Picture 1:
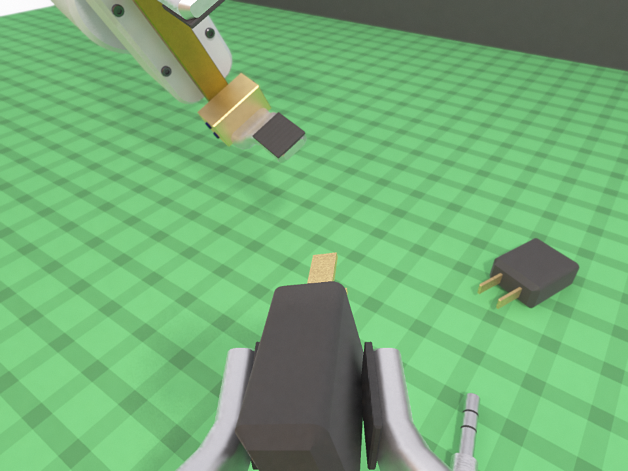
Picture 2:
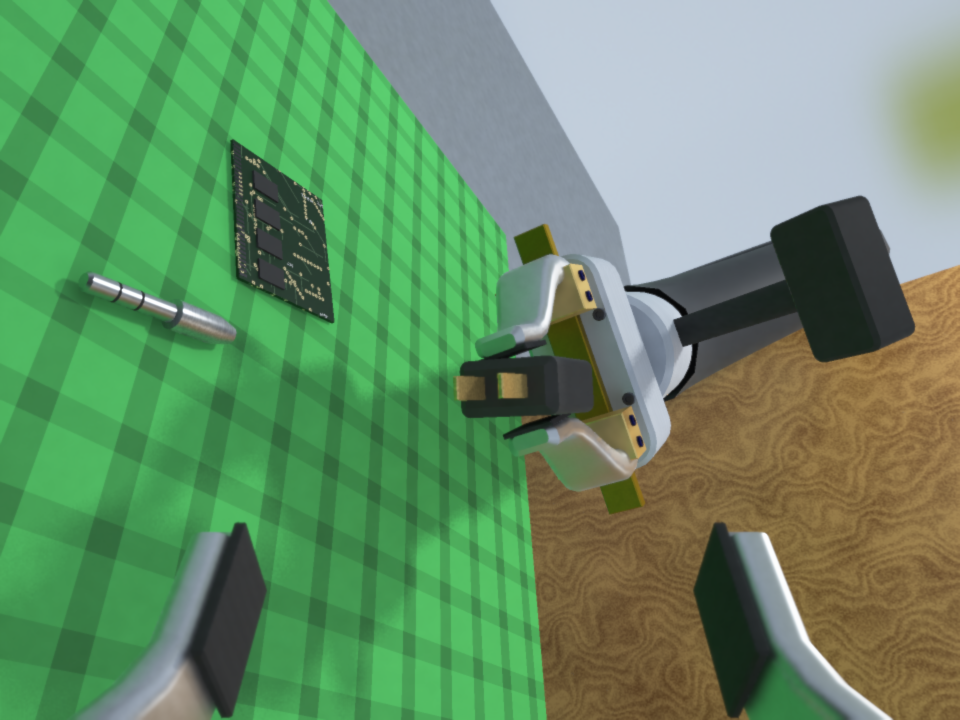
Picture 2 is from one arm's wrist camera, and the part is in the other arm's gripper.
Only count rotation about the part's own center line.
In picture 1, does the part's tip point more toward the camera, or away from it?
away
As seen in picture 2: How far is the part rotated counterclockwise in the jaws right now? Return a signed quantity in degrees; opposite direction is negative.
-14
